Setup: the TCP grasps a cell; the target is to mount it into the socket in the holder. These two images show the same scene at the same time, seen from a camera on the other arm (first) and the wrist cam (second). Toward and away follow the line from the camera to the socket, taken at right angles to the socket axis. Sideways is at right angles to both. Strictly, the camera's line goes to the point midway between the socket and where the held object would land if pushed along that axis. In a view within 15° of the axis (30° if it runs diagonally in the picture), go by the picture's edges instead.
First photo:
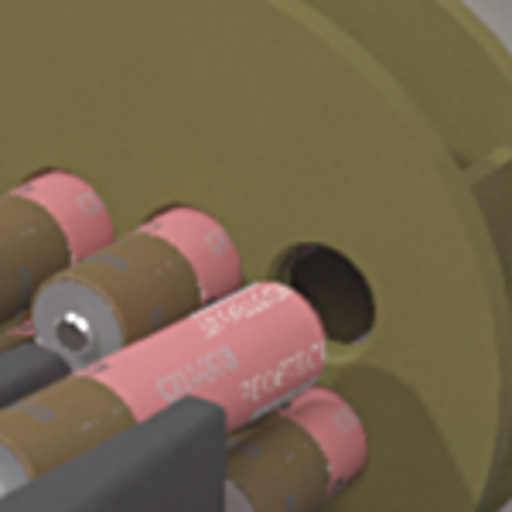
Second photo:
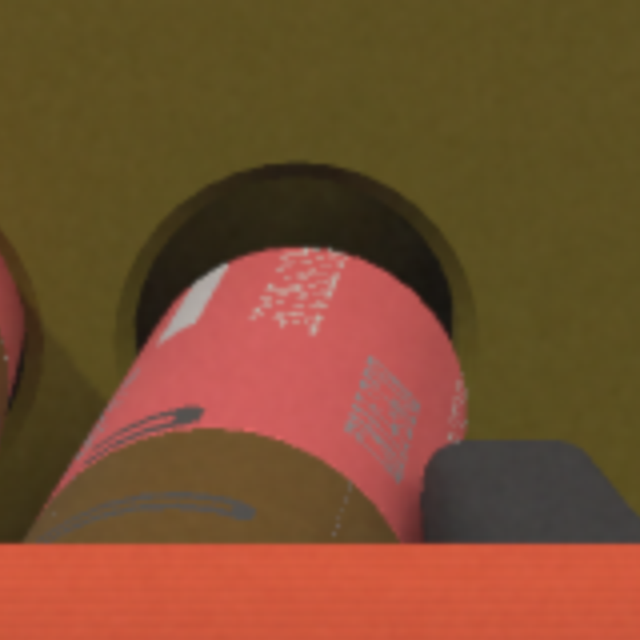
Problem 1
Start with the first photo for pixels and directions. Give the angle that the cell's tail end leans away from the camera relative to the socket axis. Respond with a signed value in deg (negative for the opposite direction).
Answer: 4.8

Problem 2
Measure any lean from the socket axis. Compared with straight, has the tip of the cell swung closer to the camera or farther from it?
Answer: closer

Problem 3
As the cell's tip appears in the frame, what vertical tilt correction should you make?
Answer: Tip tilted up

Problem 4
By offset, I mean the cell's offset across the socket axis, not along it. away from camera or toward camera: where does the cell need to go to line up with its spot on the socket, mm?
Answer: toward camera, 1 mm

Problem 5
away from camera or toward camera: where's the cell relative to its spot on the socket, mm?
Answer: away from camera, 1 mm

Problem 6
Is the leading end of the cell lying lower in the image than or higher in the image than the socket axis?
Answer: lower
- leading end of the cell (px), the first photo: [280, 337]
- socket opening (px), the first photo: [320, 303]
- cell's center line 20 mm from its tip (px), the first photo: [175, 392]
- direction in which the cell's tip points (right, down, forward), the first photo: [0.54, -0.37, 0.75]
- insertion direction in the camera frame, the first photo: [0.44, -0.41, 0.80]
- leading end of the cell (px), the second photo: [301, 410]
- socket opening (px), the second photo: [296, 343]
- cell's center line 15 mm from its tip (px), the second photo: [267, 496]
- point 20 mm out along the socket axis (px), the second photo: [309, 447]
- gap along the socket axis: 10 mm
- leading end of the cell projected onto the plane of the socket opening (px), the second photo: [295, 362]
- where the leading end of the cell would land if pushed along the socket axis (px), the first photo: [320, 309]

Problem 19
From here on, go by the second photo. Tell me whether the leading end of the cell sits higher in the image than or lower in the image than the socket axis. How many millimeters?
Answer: 1 mm lower
